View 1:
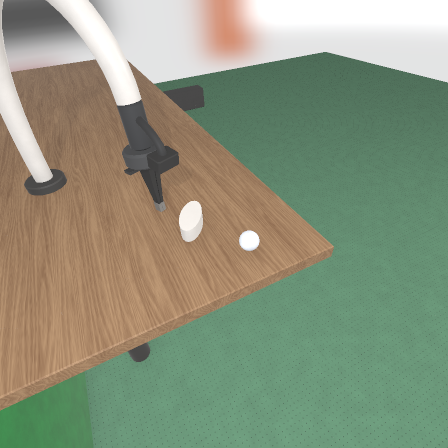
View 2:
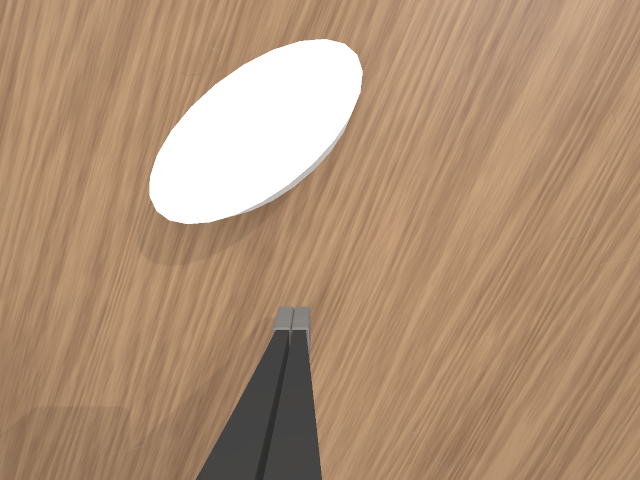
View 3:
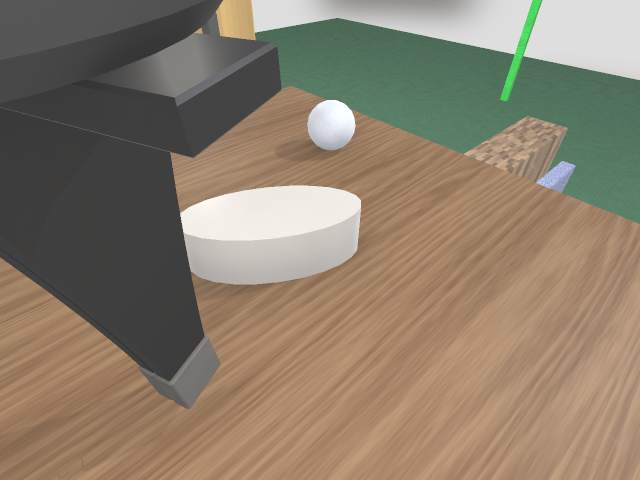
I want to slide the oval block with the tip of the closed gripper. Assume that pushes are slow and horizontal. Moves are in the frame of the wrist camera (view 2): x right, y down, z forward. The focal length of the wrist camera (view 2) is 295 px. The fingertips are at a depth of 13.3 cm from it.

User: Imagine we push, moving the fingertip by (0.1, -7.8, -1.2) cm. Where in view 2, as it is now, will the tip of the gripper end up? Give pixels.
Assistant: (295, 144)

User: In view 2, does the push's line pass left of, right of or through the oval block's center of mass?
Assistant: Right of it

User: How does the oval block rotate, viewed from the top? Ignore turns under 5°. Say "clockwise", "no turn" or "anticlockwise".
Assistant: anticlockwise

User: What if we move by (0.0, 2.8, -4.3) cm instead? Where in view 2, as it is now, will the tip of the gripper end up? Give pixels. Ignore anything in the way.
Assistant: (283, 455)
